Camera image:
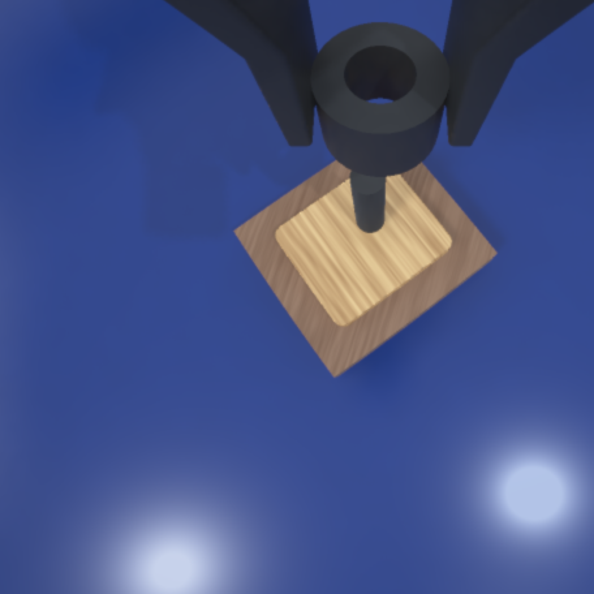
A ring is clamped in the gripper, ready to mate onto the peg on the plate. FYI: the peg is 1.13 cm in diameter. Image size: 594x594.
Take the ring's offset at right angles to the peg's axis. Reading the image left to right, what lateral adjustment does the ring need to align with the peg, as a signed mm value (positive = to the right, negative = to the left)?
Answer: -3.8 mm
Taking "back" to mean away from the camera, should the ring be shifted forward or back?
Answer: back
